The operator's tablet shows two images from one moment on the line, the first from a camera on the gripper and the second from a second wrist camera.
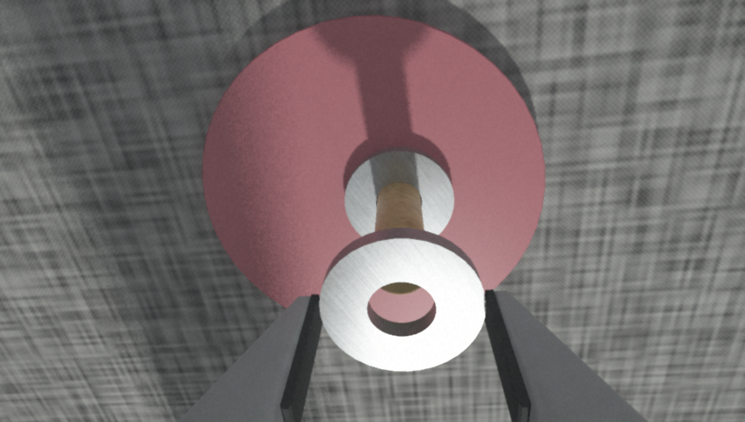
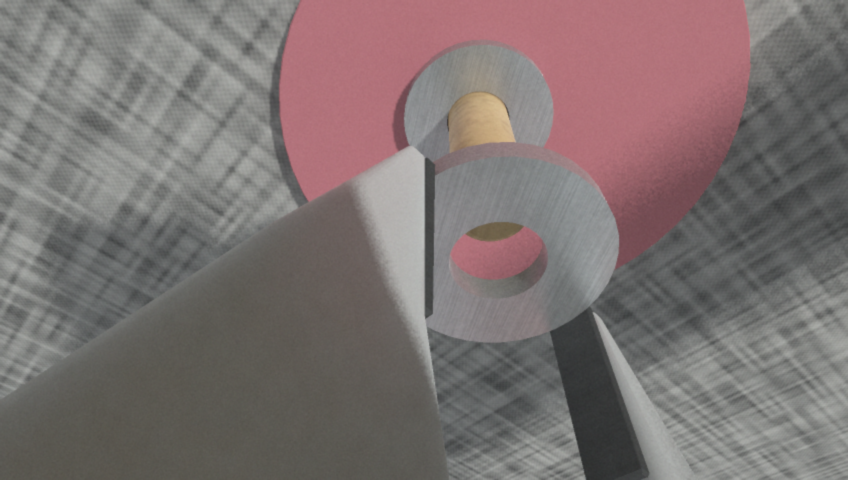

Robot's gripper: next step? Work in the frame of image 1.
It's lined up and straight, so slide it straight on.
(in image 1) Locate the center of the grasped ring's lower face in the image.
[401, 296]
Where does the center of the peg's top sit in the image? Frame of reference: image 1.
[400, 275]
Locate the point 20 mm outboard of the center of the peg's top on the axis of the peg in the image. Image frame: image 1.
[400, 325]
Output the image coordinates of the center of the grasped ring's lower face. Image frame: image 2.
[495, 243]
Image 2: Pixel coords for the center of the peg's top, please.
[492, 214]
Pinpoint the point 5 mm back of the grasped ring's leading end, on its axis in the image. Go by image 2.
[498, 261]
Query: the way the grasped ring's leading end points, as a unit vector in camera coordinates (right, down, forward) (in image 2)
[0.03, -0.59, 0.81]
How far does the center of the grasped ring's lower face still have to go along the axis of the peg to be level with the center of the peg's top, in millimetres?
9.7 mm
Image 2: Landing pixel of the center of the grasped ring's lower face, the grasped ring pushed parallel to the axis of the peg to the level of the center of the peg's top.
[490, 214]
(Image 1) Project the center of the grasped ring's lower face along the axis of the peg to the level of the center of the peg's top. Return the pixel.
[401, 274]
